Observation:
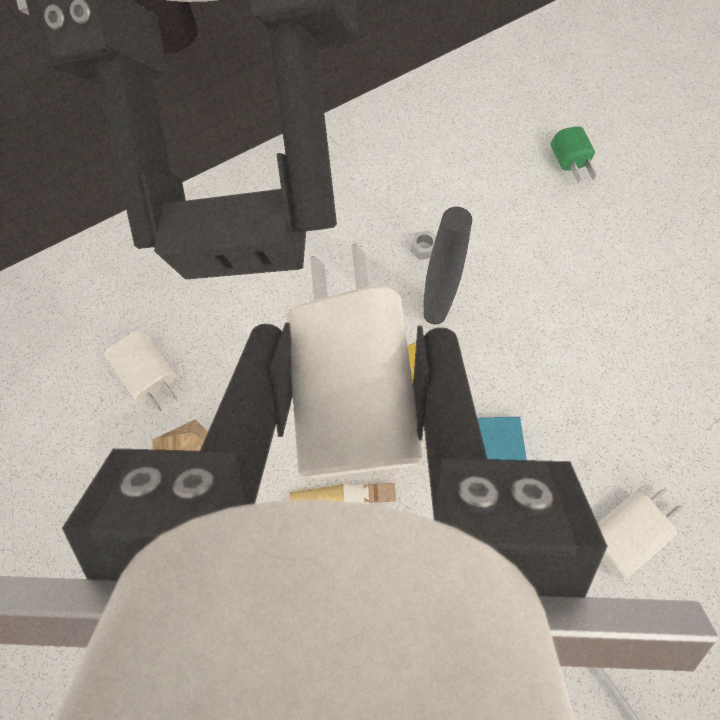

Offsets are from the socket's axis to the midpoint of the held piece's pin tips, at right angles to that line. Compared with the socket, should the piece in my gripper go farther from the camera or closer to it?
It should go farther from the camera.

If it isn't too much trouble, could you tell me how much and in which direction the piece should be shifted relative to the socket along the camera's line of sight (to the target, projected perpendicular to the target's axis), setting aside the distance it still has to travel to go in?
14 mm away from the camera

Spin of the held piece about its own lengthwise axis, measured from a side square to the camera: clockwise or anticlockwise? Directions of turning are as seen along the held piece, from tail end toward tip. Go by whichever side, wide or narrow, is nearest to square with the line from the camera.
anticlockwise

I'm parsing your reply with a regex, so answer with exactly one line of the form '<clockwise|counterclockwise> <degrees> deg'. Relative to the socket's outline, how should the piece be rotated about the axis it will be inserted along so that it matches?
clockwise 9 deg

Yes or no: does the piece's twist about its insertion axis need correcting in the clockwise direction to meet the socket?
Yes

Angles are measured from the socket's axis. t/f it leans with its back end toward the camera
false

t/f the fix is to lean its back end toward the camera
true

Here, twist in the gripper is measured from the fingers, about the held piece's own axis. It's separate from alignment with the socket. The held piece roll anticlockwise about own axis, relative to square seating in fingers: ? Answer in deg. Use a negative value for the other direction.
21

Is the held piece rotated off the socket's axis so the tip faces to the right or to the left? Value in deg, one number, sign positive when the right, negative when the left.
-9

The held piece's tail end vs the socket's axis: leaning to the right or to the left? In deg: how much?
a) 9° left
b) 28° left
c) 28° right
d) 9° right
d

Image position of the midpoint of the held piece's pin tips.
(337, 253)

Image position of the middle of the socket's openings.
(243, 260)

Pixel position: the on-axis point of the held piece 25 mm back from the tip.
(346, 337)

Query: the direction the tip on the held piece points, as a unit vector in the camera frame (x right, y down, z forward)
[-0.11, -0.96, 0.26]

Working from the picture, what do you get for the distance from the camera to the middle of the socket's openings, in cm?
15.9 cm

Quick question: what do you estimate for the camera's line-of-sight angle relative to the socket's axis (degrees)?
60°

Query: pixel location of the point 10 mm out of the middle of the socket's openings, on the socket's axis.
(240, 290)

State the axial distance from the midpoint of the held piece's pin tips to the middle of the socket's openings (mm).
2 mm

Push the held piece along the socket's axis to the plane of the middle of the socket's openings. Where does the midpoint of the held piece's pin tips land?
(337, 246)
